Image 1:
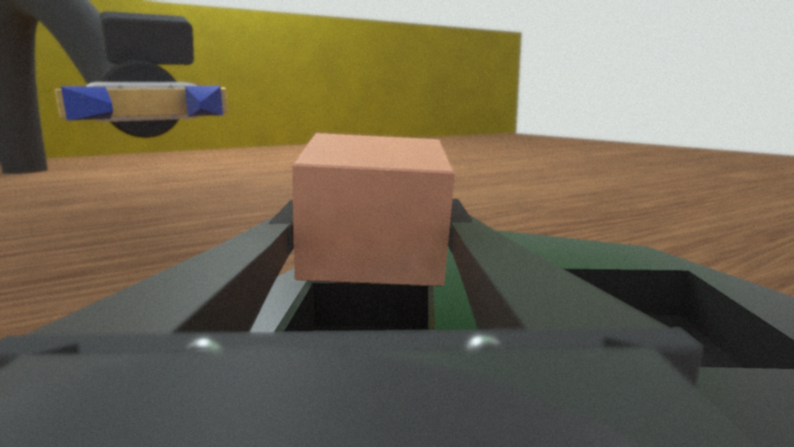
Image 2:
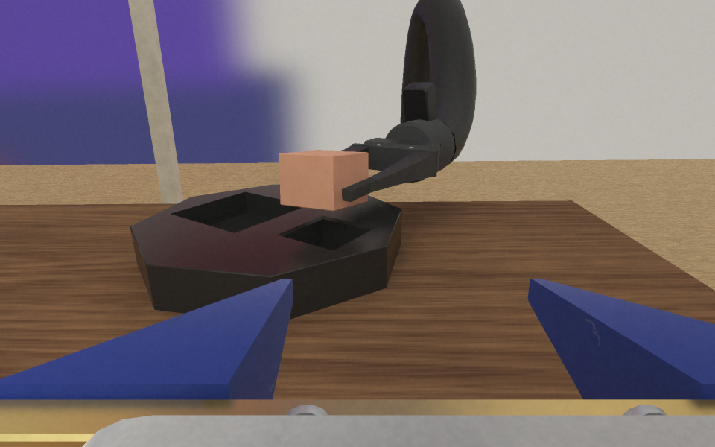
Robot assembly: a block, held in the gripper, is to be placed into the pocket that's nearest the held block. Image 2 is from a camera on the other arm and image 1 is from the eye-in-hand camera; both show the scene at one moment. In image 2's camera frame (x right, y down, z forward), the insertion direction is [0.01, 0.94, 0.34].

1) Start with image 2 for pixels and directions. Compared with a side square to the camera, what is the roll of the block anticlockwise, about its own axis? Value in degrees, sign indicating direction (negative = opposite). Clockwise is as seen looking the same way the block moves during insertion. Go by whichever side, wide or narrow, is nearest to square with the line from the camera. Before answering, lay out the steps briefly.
Across its bottom, its midline runs from (301, 200) to (351, 206)
Square to the camera, that would run from (294, 203) to (355, 203)
So it's rolled about 35° clockwise
=> -35
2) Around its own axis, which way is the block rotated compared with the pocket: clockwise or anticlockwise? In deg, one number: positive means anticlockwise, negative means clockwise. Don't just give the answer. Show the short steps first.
Across its bottom, its midline runs from (301, 200) to (351, 206)
Matched to the pocket, that would run from (302, 200) to (349, 206)
So it's rolled about 4° anticlockwise
=> +4
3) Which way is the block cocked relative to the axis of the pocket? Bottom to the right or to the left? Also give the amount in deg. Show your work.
Bottom at (325, 203)
30 mm back along its center line: (324, 163)
If it were straight, that would be at (323, 163)
The difference has a component of 0.9 px to the right
At about 1.37 px/mm, that's 0.9 / 1.37 = 0.7 mm
Its upper end leans asin(0.7 / 30) = 1° that way, so its bottom points to the left
=> left, 1 degree
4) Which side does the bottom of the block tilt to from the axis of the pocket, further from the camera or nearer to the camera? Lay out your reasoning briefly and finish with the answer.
If it were straight, the block would be seen about 73° from end-on
It's seen about 80° from end-on
Its upper end leans 80 - 73 = 7° further from the camera, so its bottom points nearer to the camera
=> nearer
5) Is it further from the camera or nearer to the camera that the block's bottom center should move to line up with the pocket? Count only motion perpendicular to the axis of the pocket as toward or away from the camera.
nearer
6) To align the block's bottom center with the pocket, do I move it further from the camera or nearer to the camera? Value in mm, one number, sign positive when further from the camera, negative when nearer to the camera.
-5.3
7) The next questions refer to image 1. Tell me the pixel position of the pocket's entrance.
(363, 302)
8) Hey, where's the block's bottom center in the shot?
(372, 253)
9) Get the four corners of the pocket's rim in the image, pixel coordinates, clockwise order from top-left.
(312, 278), (428, 280), (429, 333), (280, 330)
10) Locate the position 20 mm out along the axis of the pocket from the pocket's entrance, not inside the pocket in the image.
(362, 251)
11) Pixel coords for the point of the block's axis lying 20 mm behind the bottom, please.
(374, 200)
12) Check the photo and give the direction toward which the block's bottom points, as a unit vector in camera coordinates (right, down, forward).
[-0.05, 0.93, 0.36]
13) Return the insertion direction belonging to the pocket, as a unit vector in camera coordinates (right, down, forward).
[0.00, 0.97, 0.25]
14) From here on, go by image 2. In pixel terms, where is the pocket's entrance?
(327, 231)
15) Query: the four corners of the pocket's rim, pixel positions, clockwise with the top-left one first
(280, 234), (322, 216), (372, 228), (333, 249)
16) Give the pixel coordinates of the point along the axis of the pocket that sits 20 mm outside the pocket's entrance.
(326, 205)
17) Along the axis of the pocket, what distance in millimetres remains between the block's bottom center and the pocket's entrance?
20.4 mm
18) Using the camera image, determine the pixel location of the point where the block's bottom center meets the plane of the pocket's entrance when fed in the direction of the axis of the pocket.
(326, 228)
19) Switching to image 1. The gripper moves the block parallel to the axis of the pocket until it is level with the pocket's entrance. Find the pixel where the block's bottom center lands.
(372, 306)
